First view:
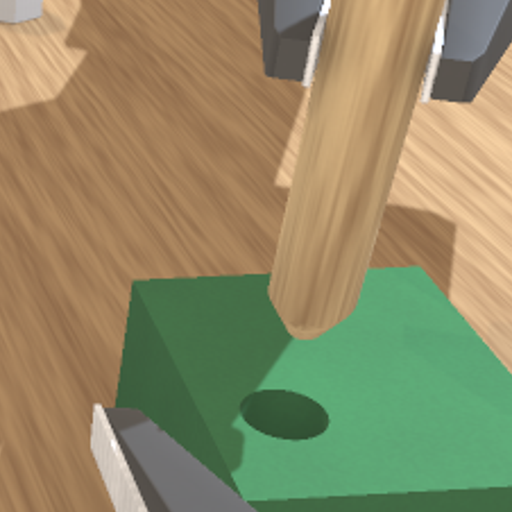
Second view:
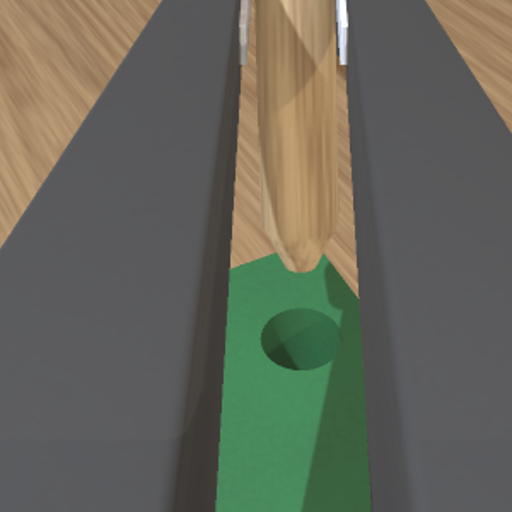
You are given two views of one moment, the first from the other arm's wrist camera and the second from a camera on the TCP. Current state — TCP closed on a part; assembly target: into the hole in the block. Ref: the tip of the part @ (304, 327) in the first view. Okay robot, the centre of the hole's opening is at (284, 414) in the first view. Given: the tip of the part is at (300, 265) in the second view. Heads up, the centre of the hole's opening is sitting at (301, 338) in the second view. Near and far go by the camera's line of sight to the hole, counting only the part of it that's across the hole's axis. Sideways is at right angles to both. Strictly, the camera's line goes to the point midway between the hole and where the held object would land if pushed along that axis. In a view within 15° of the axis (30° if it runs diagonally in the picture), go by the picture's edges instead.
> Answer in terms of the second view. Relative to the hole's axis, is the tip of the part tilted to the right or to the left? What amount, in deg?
1° right
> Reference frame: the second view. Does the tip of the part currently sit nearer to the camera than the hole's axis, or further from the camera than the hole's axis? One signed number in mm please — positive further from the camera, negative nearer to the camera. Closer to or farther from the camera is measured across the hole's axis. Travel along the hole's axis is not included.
0
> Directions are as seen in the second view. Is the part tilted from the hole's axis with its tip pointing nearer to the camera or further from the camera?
nearer
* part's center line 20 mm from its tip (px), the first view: (333, 212)
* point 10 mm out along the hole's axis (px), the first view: (298, 351)
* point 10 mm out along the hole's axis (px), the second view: (301, 283)
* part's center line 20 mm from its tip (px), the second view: (297, 123)
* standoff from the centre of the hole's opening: 13 mm
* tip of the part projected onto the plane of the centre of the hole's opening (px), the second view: (300, 339)
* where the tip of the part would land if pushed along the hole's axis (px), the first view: (284, 413)
